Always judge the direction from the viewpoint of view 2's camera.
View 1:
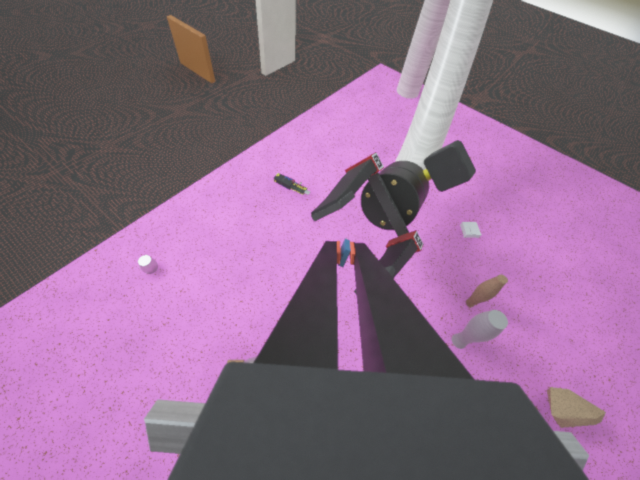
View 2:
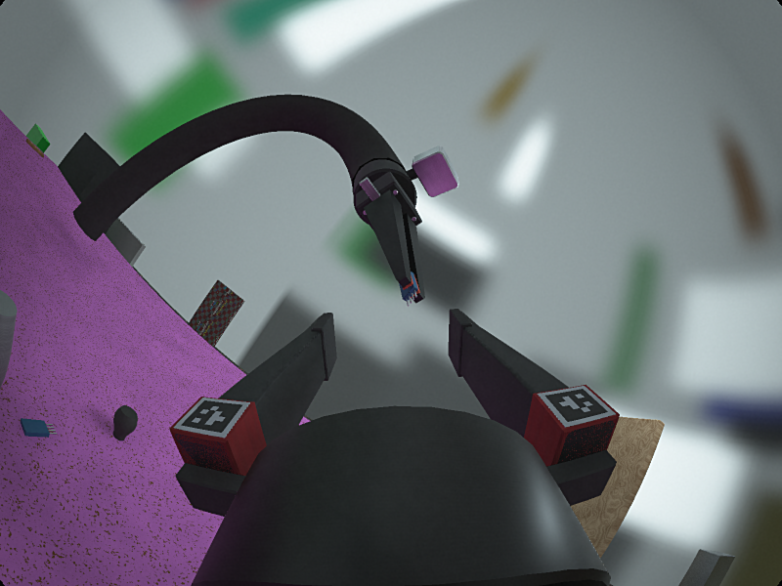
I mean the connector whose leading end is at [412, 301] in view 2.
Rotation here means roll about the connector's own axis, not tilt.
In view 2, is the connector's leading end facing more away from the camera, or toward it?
toward
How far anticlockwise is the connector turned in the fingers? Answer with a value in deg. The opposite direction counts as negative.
+19
